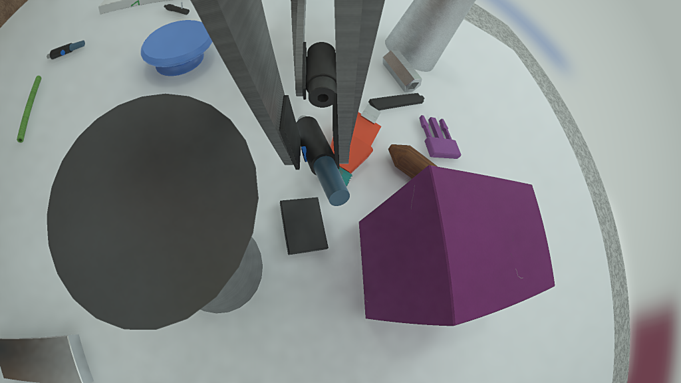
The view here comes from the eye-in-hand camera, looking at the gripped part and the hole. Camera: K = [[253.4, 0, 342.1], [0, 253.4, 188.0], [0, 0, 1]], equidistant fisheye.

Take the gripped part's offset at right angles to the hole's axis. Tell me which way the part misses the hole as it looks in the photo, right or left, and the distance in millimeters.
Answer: Left, 10 millimeters
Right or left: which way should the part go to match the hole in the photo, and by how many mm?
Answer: Right, 10 mm
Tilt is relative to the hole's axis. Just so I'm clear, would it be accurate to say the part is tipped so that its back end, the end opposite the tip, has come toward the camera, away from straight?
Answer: Yes
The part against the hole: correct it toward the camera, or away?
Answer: toward the camera
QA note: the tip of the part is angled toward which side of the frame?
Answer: Left
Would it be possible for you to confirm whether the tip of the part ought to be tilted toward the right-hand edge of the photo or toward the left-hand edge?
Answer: It ought to be tilted toward the right-hand edge.
